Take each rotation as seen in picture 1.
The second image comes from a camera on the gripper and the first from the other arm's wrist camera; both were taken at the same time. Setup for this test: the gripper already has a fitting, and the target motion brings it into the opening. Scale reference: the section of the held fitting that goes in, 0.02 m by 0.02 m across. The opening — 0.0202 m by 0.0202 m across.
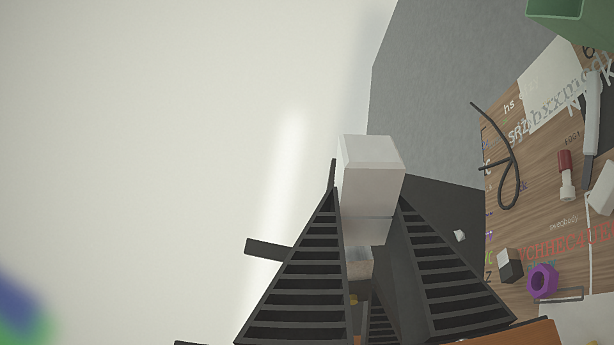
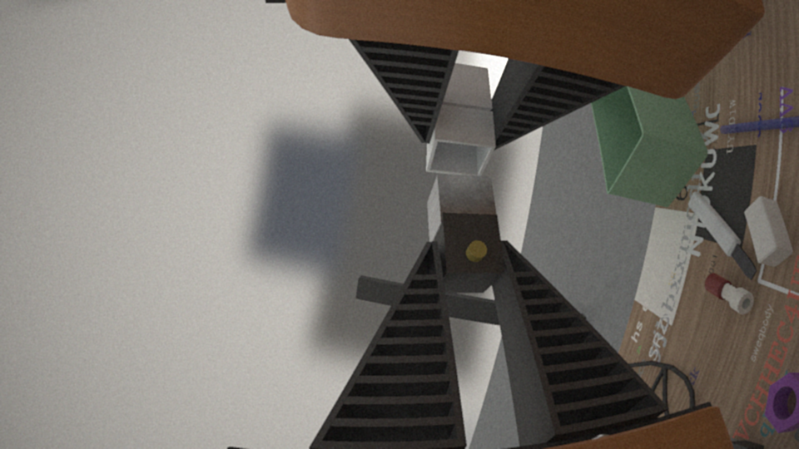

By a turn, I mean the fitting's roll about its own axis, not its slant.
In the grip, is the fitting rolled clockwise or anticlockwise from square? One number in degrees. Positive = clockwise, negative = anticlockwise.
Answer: -5

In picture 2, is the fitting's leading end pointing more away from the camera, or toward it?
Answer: Away
